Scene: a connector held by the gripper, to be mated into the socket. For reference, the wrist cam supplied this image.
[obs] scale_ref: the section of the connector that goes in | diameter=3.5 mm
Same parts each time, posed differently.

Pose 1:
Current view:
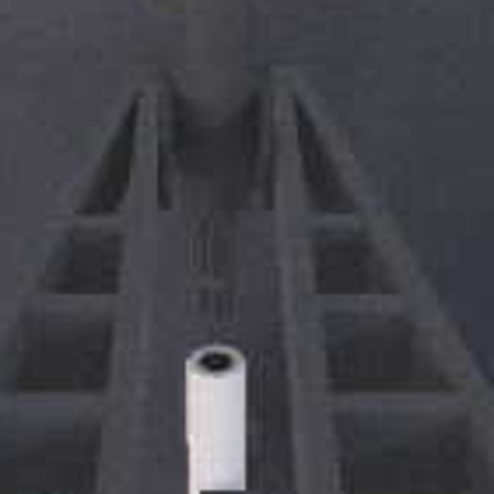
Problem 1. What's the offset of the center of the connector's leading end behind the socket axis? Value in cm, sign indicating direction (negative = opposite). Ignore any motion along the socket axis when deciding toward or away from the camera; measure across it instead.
-0.7

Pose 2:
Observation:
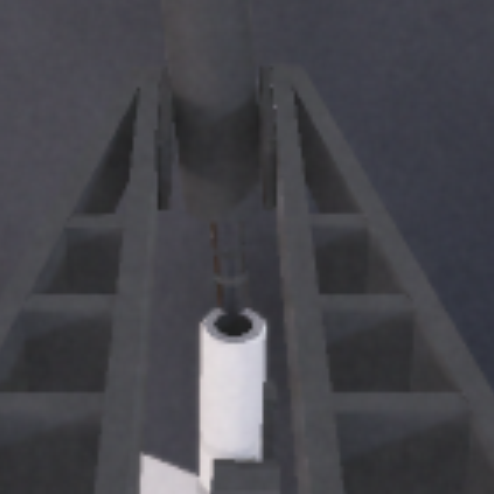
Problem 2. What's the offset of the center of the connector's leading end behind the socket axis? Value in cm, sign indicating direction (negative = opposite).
0.3

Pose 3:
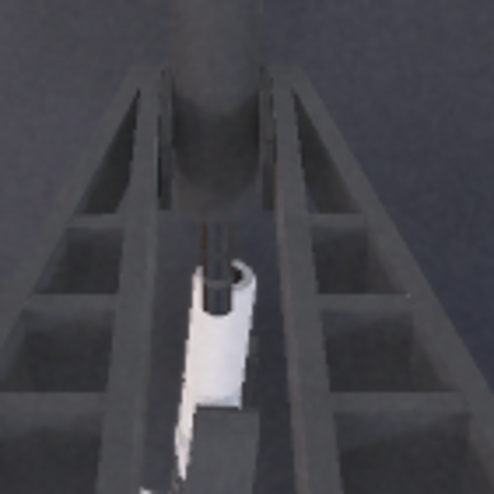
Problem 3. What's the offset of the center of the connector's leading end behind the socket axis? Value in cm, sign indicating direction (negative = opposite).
-0.8

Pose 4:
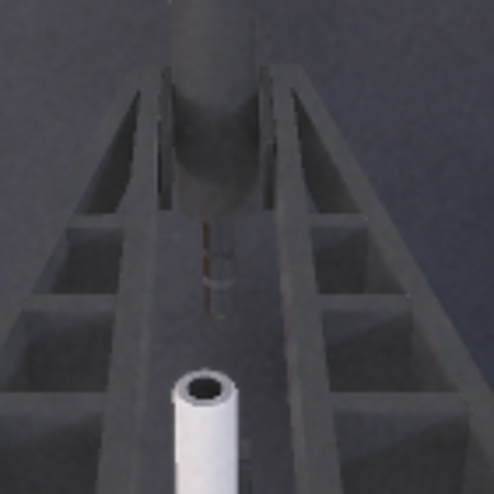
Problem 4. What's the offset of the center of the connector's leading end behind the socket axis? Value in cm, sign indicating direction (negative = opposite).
0.0

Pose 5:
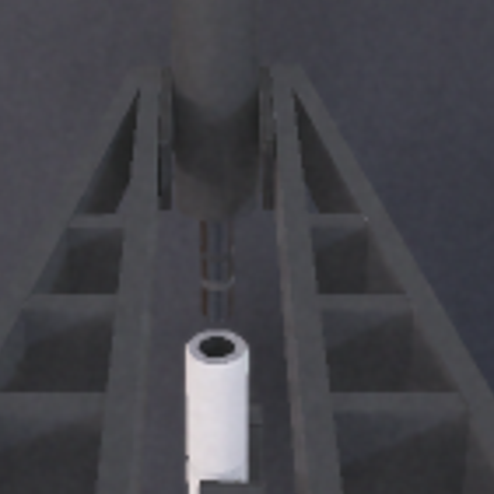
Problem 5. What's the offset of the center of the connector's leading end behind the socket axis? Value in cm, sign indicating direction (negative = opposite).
-0.2

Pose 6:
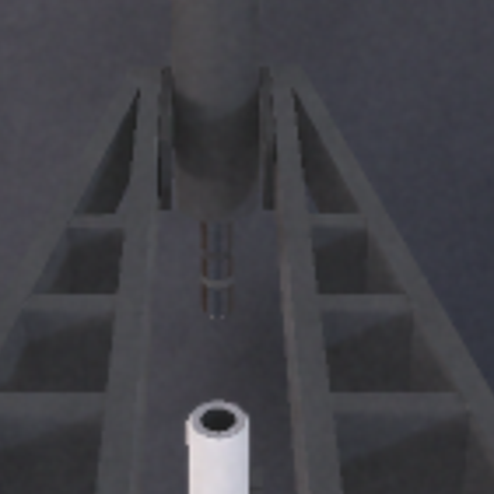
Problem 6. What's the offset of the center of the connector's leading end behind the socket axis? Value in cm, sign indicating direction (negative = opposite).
0.0

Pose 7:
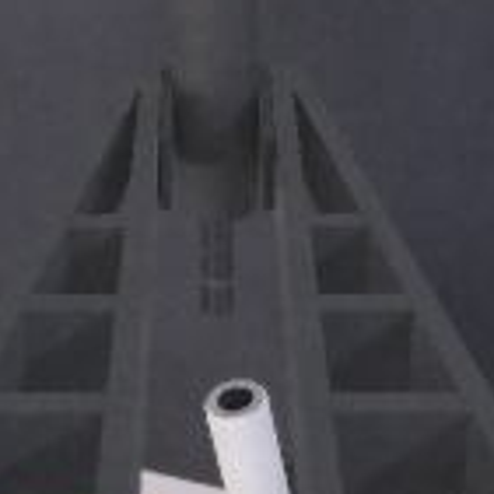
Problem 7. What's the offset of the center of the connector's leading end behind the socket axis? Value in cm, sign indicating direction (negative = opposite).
0.3

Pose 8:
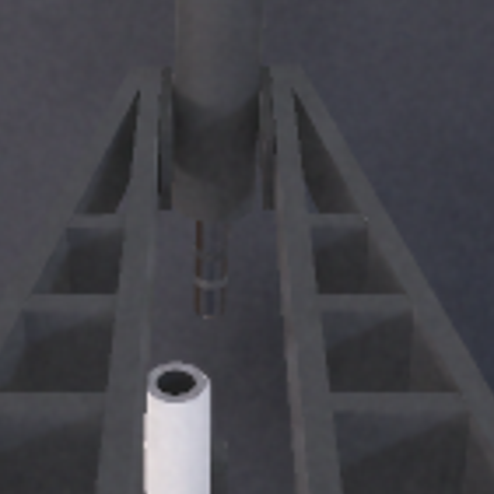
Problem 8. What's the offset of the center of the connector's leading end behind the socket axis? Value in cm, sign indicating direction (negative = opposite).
1.0
